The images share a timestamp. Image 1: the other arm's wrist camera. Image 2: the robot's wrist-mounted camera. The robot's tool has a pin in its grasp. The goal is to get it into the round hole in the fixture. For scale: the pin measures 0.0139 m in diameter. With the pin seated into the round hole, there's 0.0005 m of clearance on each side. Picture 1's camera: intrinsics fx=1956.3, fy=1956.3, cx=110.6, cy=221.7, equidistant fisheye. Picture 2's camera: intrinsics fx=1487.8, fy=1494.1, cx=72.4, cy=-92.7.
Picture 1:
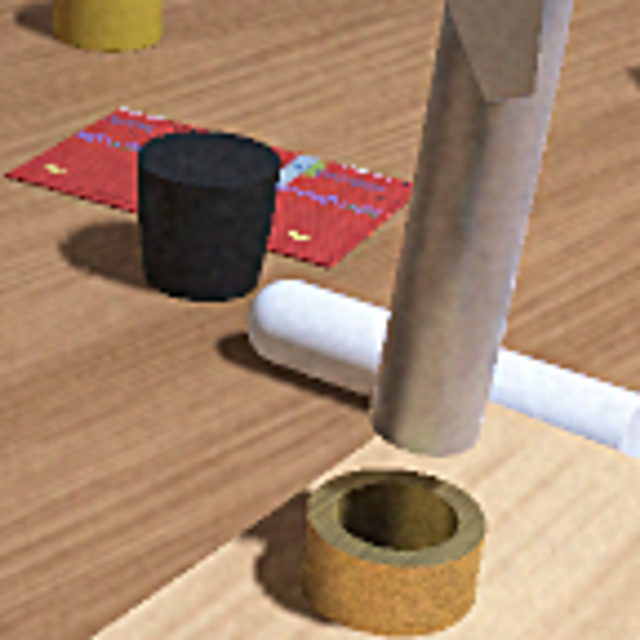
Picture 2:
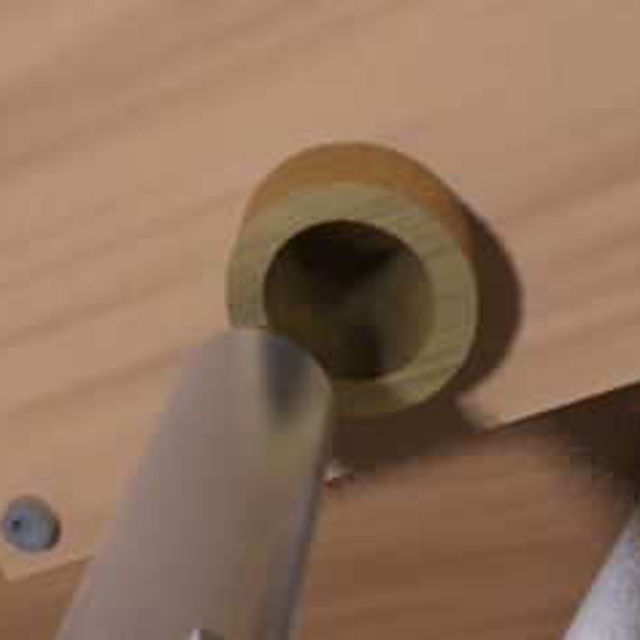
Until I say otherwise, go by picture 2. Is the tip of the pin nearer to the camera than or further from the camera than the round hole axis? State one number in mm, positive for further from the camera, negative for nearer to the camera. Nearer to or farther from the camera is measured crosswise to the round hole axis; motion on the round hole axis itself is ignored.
+7.9
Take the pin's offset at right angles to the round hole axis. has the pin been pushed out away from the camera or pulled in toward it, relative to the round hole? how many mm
pushed out away from the camera, 7.9 mm
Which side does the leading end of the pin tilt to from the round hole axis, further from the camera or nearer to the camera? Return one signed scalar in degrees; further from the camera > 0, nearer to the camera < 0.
+5
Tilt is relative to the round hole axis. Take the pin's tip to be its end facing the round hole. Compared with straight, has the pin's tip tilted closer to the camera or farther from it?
Farther from the camera.
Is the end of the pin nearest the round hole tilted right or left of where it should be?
right
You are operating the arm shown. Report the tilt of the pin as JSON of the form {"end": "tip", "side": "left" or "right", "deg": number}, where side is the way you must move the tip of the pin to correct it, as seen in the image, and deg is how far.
{"end": "tip", "side": "left", "deg": 2}
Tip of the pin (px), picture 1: [424, 423]
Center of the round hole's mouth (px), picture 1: [397, 515]
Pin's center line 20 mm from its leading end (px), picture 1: [454, 282]
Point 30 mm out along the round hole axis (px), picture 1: [426, 291]
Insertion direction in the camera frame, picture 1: [-0.04, 0.91, 0.42]
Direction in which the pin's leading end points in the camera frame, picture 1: [-0.09, 0.87, 0.48]
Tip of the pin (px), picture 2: [253, 408]
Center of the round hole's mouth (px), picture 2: [348, 301]
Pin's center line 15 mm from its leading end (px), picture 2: [225, 496]
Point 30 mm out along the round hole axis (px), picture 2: [320, 500]
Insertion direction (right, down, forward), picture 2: [0.24, -0.19, 0.95]
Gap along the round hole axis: 7.4 mm
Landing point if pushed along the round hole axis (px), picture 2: [264, 365]
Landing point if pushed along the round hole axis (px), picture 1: [417, 475]
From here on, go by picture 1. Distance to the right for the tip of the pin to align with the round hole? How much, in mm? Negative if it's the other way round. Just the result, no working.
-1.8
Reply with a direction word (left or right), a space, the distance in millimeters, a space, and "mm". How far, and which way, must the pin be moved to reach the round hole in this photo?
left 1.8 mm
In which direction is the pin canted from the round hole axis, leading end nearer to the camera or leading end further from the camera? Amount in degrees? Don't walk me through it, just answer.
3° further
